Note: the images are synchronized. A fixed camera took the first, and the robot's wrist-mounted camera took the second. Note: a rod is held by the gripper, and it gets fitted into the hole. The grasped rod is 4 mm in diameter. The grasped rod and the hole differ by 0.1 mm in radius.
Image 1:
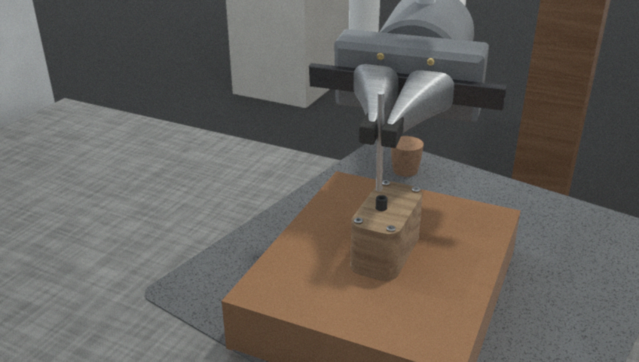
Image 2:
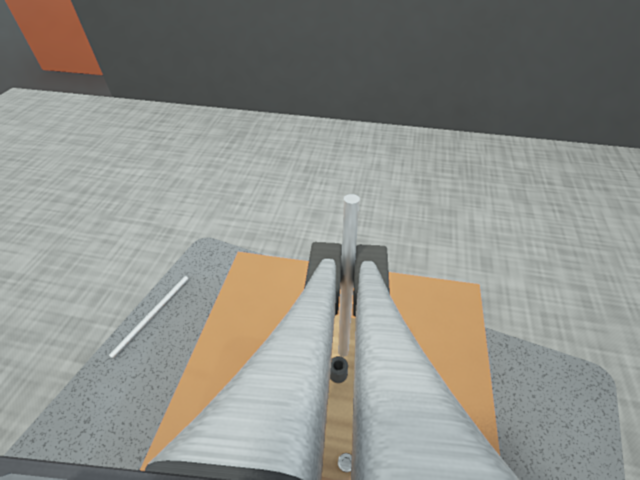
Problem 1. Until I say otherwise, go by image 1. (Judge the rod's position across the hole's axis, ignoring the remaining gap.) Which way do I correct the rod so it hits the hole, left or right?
right

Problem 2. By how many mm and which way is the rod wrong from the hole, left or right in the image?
2.0 mm left

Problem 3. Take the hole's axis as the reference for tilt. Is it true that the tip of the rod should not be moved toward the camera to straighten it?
No

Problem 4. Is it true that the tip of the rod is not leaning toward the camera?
Yes

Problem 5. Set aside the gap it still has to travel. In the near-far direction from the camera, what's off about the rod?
It's too near the camera.

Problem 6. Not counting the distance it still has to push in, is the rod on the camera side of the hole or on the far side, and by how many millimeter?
On the camera side, 1.6 mm.
